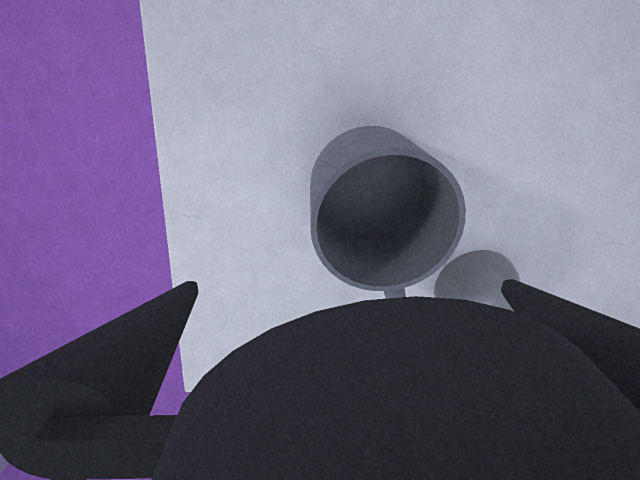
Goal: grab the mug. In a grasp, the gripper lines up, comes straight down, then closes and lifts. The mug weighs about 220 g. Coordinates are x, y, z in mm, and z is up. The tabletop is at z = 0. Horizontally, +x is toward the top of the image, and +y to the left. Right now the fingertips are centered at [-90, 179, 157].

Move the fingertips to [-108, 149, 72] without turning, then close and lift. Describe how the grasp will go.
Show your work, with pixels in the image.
Open fingertips: [297, 230] and [475, 230]
Their height above the table: 72 mm
Way in: clear.
The fingers overlap it by 4 mm from their tips.
Width at the pads: 85 mm
Once gripped, the pads press on it head-on.
Weight: about 220 g
Center of mass: [375, 207], 14 mm horizontally from the middle of where it's gripped
The pads can hold that.
Answer: It's held firmly, and lifts cleanly.

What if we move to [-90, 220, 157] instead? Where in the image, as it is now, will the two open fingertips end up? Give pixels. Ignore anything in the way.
[75, 289] and [385, 287]

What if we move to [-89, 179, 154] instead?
[199, 282] and [499, 281]

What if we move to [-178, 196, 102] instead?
[218, 362] and [396, 360]

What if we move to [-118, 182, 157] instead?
[202, 352] and [479, 349]

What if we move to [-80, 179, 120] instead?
[219, 217] and [464, 217]

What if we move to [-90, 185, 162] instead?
[176, 296] and [492, 294]

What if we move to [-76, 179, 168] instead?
[180, 269] and [529, 268]

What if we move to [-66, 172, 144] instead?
[218, 206] and [518, 206]
